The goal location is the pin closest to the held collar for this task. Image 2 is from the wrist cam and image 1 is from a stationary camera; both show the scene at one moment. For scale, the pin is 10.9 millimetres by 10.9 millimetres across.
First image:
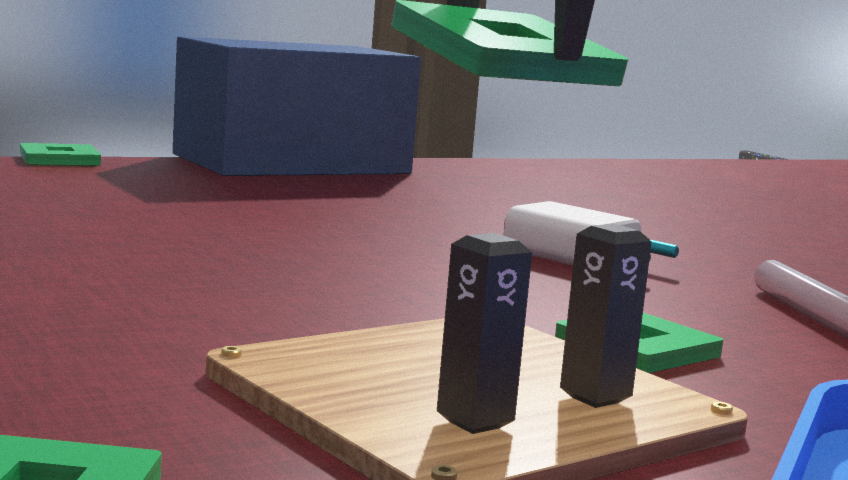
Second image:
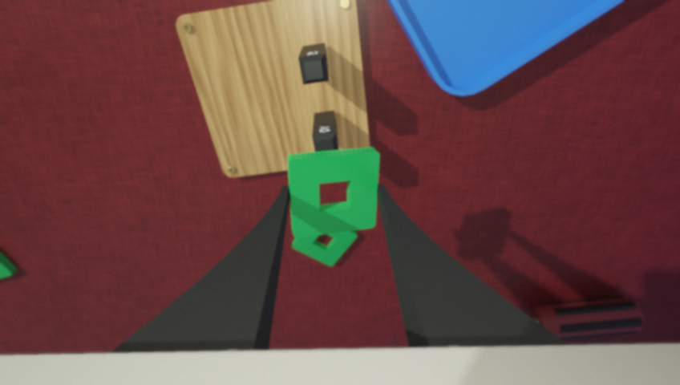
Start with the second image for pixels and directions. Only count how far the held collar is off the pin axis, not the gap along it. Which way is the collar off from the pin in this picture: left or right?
right
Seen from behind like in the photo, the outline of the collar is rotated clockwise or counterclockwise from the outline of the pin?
clockwise
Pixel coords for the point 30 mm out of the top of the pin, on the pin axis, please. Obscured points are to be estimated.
[325, 177]
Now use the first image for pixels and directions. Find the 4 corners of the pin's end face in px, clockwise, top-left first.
[466, 235], [494, 232], [518, 240], [490, 242]
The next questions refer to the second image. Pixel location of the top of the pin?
[325, 147]
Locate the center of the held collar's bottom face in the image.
[332, 189]
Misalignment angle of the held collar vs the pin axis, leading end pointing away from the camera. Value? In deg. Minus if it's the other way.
1
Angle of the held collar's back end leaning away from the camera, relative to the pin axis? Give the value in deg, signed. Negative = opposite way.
-1
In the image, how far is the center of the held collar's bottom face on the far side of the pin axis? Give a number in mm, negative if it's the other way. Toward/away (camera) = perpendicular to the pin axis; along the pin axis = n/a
2.9
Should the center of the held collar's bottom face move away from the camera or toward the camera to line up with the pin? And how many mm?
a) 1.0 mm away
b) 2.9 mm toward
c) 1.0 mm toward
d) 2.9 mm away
b
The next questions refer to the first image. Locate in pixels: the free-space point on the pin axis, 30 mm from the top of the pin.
[507, 78]
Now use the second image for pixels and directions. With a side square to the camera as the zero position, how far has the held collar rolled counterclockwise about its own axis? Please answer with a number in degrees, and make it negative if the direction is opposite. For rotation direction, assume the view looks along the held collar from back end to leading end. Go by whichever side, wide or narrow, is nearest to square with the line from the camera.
-21
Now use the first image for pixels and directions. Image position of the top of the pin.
[492, 237]
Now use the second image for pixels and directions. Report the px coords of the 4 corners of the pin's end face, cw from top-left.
[317, 140], [332, 138], [334, 153], [319, 155]
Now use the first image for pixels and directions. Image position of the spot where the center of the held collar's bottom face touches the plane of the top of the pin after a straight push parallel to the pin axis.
[486, 240]
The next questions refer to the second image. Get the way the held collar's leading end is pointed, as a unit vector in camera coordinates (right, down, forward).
[-0.21, -0.46, 0.86]
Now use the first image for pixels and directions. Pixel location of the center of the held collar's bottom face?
[504, 56]
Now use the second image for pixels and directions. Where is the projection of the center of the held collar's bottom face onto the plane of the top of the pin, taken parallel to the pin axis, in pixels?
[331, 152]
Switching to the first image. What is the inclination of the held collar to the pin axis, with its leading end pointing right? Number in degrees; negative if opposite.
-7
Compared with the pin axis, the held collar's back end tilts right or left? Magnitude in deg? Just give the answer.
Right, 7°
